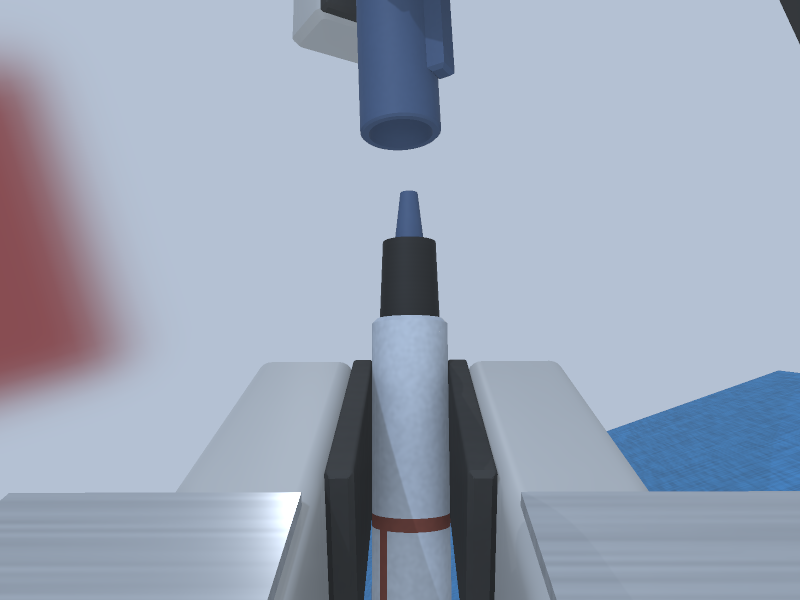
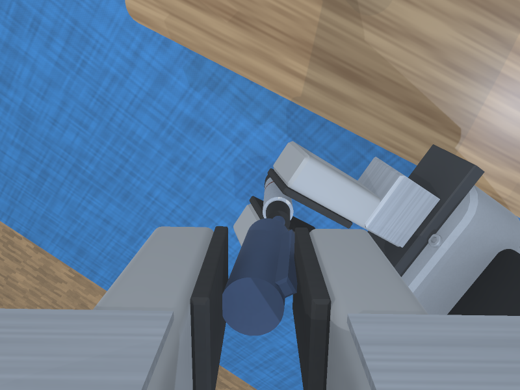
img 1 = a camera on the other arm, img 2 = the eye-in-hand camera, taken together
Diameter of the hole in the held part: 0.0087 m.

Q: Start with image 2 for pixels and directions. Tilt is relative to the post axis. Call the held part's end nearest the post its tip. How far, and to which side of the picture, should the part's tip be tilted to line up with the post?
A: 4° to the left
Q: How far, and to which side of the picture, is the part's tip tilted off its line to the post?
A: 4° to the right
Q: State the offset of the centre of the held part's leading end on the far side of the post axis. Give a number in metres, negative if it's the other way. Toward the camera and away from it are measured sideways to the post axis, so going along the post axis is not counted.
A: -0.0005
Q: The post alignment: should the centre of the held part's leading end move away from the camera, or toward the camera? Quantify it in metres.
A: Away, 0.0005 m
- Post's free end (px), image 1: (408, 193)
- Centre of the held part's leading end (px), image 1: (400, 134)
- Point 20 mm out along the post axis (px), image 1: (407, 48)
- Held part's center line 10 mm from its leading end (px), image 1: (397, 66)
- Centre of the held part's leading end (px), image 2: (268, 239)
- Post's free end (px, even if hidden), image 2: (278, 229)
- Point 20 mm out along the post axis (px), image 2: (279, 257)
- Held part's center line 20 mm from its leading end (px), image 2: (260, 272)
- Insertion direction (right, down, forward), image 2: [0.03, -0.24, 0.97]
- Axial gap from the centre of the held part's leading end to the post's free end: 0.0091 m
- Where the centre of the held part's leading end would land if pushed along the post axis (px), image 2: (268, 227)
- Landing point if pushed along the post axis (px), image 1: (401, 198)
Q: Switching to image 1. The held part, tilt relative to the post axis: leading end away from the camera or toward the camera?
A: Toward
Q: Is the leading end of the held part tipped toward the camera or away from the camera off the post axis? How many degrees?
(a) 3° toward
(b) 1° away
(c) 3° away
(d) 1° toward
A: a
